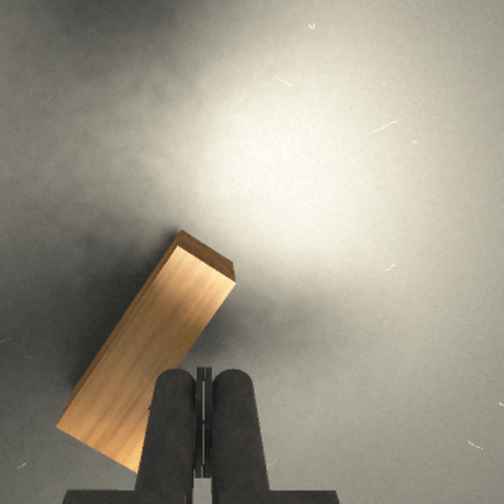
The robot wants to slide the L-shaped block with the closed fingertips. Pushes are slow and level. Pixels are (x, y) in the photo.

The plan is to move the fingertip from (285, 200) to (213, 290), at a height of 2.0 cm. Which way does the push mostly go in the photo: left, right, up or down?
down

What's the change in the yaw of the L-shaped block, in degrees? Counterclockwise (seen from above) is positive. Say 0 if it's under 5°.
0
